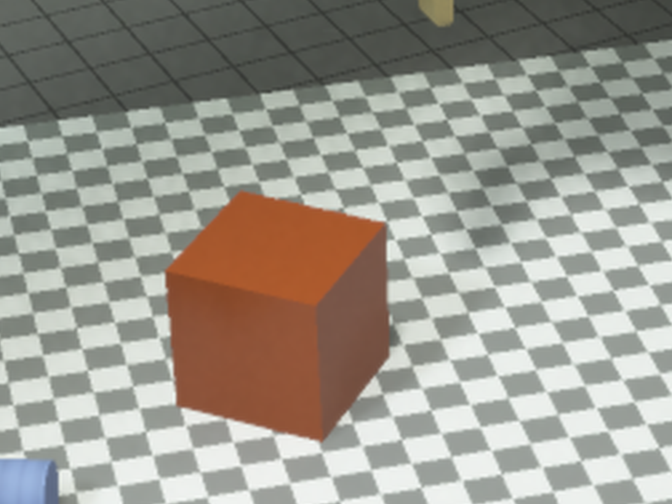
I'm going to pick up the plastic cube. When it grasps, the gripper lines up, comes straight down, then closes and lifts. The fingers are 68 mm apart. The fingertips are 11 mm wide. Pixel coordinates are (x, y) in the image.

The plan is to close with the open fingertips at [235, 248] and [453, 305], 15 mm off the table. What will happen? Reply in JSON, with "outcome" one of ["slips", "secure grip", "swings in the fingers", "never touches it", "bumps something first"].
{"outcome": "never touches it"}
